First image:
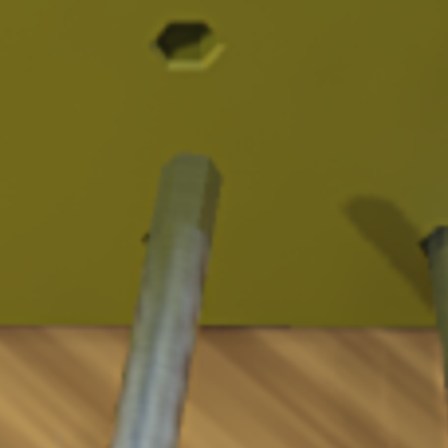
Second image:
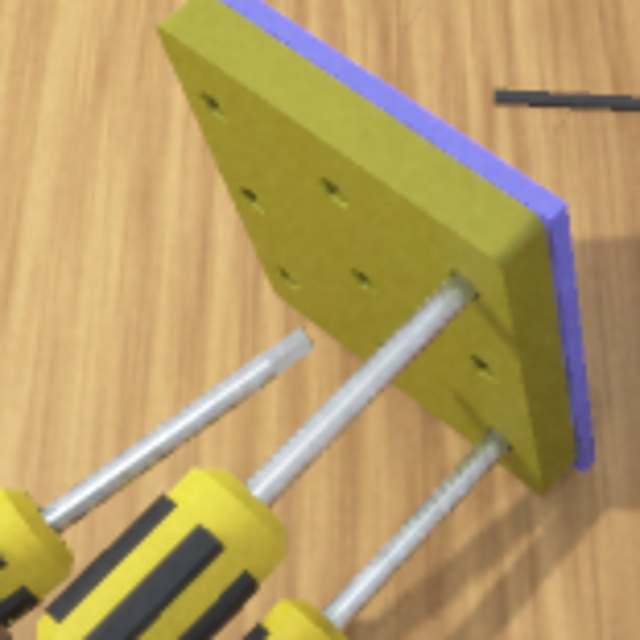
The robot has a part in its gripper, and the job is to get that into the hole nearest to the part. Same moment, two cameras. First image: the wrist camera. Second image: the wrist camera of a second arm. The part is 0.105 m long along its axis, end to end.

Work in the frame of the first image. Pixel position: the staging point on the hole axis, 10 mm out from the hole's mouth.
(190, 113)

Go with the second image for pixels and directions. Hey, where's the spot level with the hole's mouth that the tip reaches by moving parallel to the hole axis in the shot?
(364, 281)

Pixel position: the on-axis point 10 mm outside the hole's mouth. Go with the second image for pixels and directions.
(332, 312)

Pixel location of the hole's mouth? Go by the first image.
(187, 46)

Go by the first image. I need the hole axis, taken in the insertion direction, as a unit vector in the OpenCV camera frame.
[0.01, -0.86, 0.51]

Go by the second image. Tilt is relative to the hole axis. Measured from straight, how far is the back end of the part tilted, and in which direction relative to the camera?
4°, away from the camera

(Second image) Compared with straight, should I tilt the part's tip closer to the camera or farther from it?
Farther from the camera.

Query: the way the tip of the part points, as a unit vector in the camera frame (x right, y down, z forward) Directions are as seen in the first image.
[0.18, -0.84, 0.52]

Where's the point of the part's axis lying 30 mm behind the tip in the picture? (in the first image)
(150, 409)

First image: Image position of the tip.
(192, 169)

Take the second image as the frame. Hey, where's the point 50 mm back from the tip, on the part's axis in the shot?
(107, 481)

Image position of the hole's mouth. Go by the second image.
(364, 281)

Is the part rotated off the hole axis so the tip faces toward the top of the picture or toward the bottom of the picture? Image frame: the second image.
Down

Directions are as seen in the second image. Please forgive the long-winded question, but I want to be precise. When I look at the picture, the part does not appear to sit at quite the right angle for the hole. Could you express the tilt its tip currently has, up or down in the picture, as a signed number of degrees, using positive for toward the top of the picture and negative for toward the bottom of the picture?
-9°

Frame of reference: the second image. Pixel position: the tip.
(307, 337)

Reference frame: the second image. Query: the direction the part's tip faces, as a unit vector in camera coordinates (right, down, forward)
[0.76, -0.57, 0.31]

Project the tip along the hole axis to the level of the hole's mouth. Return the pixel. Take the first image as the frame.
(186, 47)
